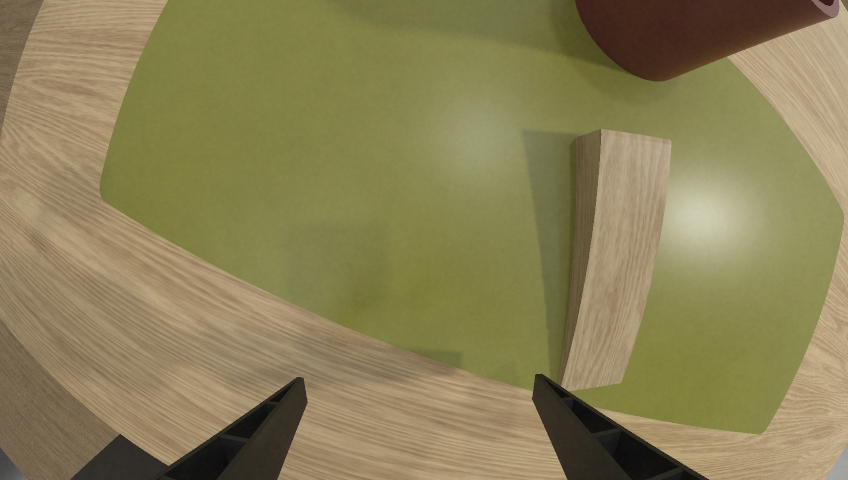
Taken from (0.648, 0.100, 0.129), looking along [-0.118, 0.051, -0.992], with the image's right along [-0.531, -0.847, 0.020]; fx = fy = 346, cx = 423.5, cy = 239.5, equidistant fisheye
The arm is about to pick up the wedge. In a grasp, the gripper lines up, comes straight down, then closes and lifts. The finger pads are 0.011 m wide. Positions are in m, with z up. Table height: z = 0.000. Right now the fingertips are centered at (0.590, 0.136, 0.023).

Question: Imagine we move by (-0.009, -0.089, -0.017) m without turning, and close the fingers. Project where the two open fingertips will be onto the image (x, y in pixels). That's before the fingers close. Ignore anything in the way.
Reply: (521, 273) and (683, 265)

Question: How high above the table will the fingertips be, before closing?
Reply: 0.005 m

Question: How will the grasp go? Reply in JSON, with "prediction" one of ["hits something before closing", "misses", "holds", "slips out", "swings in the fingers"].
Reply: {"prediction": "holds"}
